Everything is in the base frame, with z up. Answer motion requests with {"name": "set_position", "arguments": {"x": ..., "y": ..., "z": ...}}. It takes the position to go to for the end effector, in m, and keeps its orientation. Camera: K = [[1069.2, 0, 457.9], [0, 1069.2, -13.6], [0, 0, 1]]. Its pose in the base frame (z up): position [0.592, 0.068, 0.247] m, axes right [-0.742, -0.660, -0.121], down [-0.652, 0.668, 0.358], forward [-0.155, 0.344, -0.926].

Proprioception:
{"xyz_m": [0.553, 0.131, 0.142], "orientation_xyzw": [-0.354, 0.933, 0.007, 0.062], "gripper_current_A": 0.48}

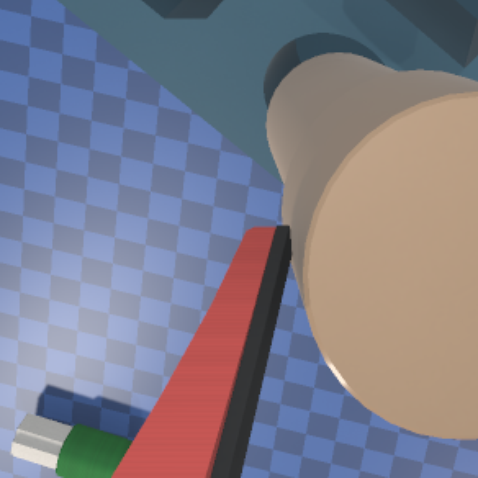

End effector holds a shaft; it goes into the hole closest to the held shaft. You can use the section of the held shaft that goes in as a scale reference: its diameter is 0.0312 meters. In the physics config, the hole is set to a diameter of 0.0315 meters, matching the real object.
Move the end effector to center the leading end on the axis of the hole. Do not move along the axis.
{"name": "set_position", "arguments": {"x": 0.557, "y": 0.133, "z": 0.142}}
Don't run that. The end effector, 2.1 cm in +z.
{"name": "set_position", "arguments": {"x": 0.553, "y": 0.131, "z": 0.163}}
